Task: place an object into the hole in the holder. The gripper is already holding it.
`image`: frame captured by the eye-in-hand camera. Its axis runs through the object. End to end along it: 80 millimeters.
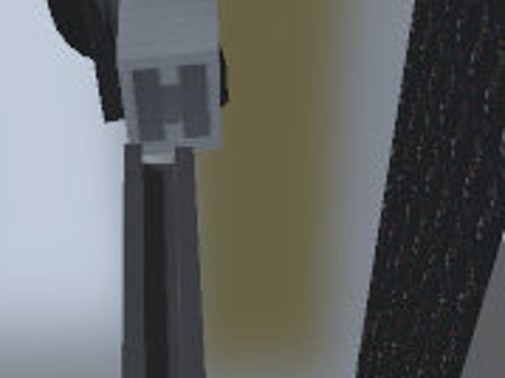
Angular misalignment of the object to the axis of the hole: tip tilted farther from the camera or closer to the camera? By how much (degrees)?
3 degrees farther
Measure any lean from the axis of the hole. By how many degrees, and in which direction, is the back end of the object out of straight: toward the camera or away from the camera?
3°, toward the camera
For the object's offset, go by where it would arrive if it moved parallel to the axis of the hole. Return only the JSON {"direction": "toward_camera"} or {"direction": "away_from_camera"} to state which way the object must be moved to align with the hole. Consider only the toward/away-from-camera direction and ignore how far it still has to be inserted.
{"direction": "away_from_camera"}
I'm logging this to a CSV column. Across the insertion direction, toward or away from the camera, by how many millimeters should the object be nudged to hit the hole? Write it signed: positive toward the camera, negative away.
-1.3
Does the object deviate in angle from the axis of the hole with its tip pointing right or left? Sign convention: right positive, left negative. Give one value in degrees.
-1
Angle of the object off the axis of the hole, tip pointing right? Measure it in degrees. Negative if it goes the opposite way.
-1
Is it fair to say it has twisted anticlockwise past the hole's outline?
No
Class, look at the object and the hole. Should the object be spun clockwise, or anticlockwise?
anticlockwise
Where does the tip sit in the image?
(157, 178)
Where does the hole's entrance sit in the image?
(171, 107)
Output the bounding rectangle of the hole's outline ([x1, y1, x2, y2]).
[132, 66, 208, 143]
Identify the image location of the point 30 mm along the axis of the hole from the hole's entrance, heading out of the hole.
(170, 264)
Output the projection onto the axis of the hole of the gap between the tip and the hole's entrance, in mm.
16.1
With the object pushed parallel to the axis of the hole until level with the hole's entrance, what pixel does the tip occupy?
(158, 97)
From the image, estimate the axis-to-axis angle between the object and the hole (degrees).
3
